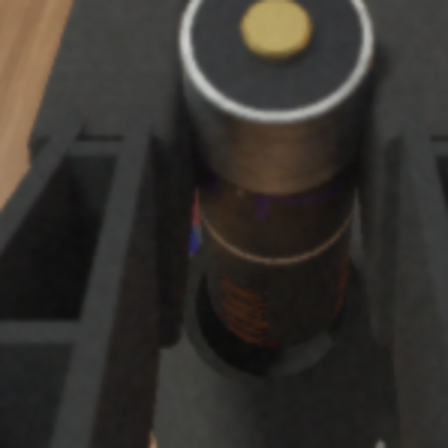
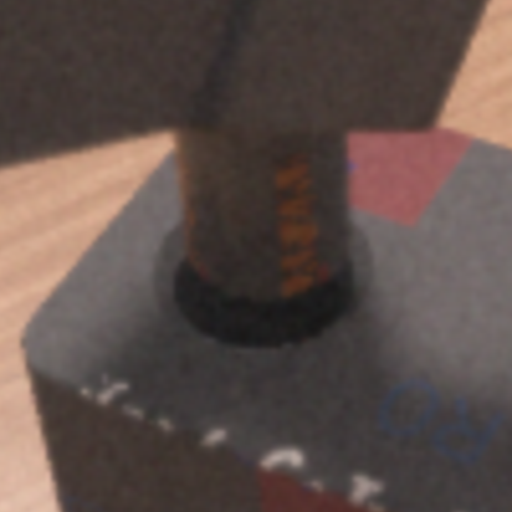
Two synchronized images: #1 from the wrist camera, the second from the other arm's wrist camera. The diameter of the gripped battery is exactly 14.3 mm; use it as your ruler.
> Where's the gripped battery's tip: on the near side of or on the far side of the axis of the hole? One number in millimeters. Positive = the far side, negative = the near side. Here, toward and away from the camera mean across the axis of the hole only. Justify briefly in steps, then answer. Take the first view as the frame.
The first view: tip at (276, 281), hole at (270, 297)
The second view: tip at (269, 241), hole at (262, 268)
Let g be the gap along the axis, d the offset away from the first view's camera, and s the offset to the right in the first view
s ≈ 0.6 mm
In the first view it looks 1.6 mm out along the axis: 0.34 g + 0.94 d - 0.01 s = 1.6
In the second view it looks 2.2 mm out along the axis: 0.7 g + 0.46 d - 0.55 s = 2.2
Solving: g = 3.3 mm, d = 0.5 mm
=> 0.5
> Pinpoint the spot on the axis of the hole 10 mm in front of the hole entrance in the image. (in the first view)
(270, 262)
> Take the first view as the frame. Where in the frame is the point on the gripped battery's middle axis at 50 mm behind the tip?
(276, 34)
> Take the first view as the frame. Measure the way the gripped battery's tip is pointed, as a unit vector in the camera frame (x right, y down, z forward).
[0.00, 0.54, 0.84]
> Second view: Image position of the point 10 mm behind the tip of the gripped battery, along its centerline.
(262, 155)
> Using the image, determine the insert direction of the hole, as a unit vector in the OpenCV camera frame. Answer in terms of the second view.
[0.05, 0.66, 0.75]
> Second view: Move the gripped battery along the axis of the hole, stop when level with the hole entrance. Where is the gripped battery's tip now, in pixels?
(271, 268)
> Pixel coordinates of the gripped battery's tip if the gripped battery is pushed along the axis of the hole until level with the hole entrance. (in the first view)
(276, 293)
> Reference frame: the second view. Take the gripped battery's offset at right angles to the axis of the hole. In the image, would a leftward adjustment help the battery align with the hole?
Yes
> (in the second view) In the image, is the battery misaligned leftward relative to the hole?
No
